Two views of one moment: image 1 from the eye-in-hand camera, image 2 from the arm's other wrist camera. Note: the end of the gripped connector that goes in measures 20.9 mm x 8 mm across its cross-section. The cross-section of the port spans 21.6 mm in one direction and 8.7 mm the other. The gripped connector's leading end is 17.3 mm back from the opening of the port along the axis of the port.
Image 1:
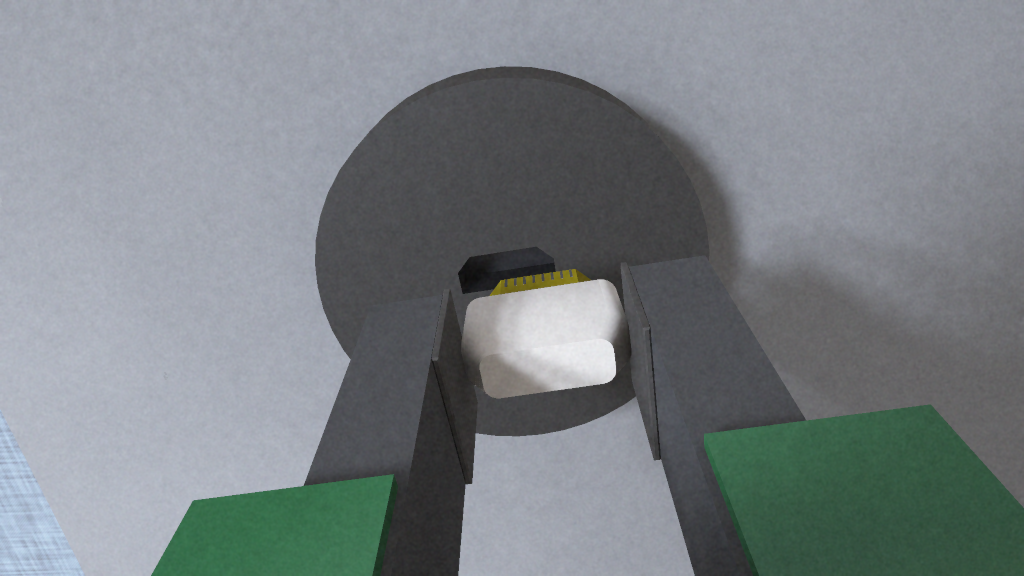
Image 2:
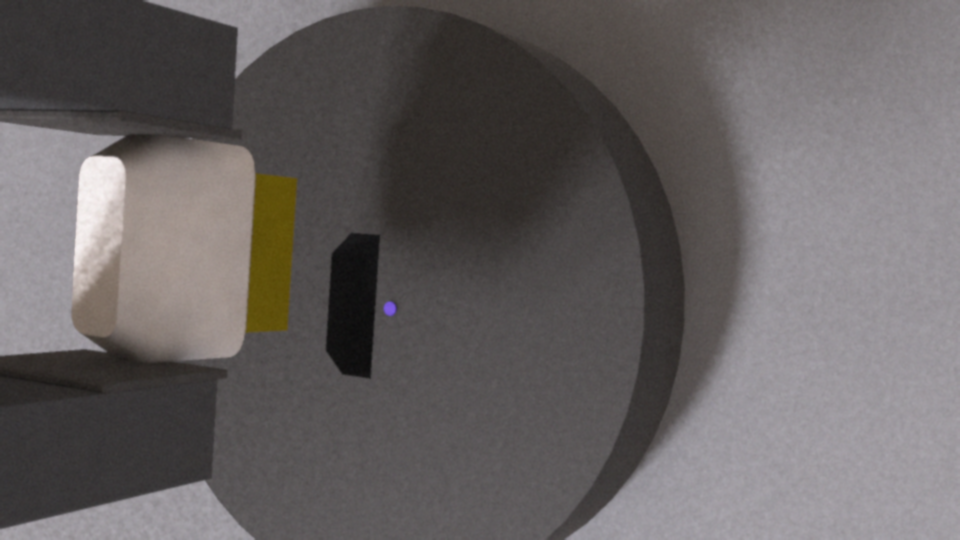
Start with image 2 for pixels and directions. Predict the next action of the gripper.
Tilt the gripped connector's rear end 3° towards the camera, pivoting on its leading end. Shift the gripped connector 7.5 mm down in the image and 1.1 mm towards the camera. Then push it straight in.
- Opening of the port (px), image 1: (506, 269)
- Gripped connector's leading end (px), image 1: (541, 292)
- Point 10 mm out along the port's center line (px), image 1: (505, 289)
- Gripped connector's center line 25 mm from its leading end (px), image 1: (546, 354)
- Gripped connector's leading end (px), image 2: (271, 252)
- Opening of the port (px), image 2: (351, 304)
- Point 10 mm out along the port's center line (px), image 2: (310, 305)
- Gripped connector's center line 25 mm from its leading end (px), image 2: (129, 247)
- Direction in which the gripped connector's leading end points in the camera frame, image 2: [0.53, 0.01, 0.85]
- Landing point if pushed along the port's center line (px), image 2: (345, 254)
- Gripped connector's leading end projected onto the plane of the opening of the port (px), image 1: (537, 257)
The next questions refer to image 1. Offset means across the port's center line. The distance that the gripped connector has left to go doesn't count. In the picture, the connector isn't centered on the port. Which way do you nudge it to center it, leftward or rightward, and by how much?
Leftward, 7.1 mm
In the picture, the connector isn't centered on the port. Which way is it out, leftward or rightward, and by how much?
Rightward, 7.1 mm
